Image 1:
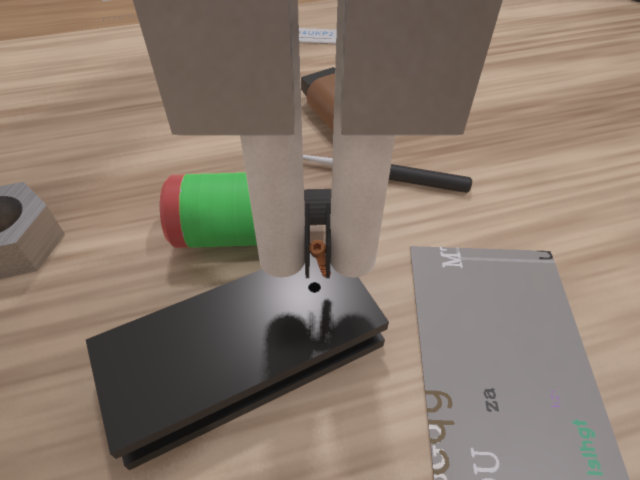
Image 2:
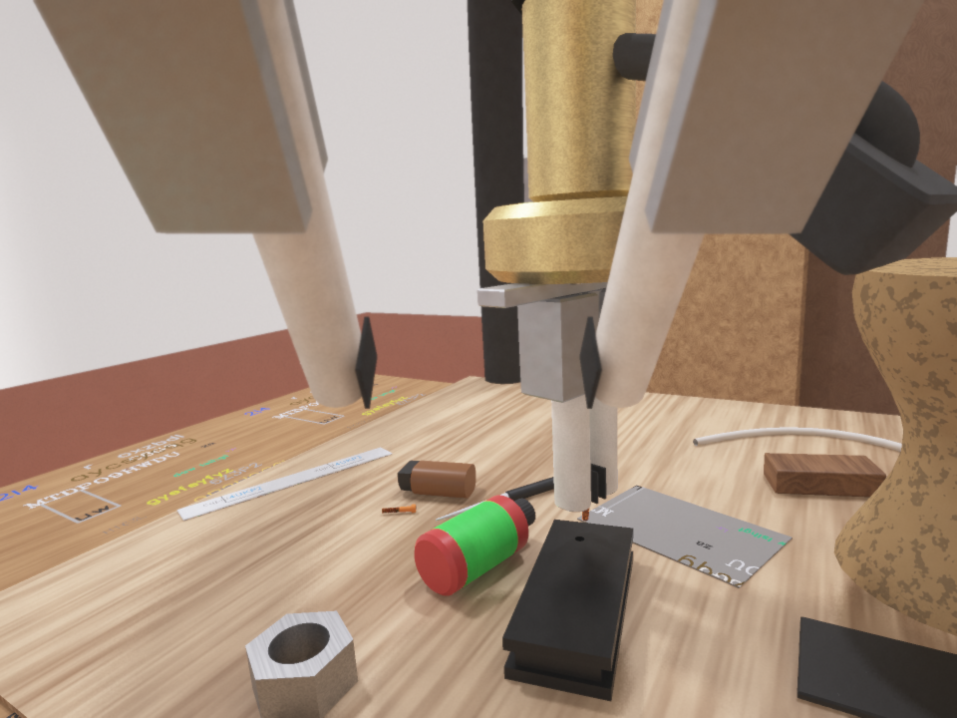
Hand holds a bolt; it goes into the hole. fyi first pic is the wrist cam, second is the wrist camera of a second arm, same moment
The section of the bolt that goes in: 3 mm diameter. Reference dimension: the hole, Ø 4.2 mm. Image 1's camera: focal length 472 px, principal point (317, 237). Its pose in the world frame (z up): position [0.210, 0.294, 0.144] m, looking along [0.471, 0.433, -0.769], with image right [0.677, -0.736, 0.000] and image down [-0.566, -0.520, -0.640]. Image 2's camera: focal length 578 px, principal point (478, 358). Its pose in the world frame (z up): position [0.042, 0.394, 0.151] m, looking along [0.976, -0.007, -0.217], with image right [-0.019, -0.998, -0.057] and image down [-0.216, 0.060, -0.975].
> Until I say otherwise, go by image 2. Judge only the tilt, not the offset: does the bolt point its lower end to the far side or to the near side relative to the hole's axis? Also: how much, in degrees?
far side, 15°

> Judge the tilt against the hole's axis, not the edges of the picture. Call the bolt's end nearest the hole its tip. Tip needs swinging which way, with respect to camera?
Toward the camera.

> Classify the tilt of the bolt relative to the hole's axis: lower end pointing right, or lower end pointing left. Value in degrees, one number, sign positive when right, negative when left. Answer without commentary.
-4

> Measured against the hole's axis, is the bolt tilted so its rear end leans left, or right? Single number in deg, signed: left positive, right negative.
-4

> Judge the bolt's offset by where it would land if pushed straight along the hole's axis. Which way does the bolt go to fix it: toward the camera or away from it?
Toward the camera, 2.8 mm.

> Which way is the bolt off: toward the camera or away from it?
Away from the camera, 2.8 mm.

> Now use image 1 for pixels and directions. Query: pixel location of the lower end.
(326, 273)

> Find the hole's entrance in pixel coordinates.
(314, 287)

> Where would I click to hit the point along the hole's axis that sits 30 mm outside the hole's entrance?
(313, 226)

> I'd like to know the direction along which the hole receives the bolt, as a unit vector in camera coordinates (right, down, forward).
[0.00, 0.64, 0.77]

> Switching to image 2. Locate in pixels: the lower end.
(585, 518)

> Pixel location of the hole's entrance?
(579, 538)

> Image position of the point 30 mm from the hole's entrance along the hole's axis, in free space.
(578, 475)

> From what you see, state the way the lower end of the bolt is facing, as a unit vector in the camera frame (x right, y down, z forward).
[0.02, 0.89, 0.46]

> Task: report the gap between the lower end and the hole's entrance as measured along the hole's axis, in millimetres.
8.2 mm

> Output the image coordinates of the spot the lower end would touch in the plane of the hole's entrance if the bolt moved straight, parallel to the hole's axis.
(585, 535)

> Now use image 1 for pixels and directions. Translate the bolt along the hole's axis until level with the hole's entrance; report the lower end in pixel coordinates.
(326, 288)
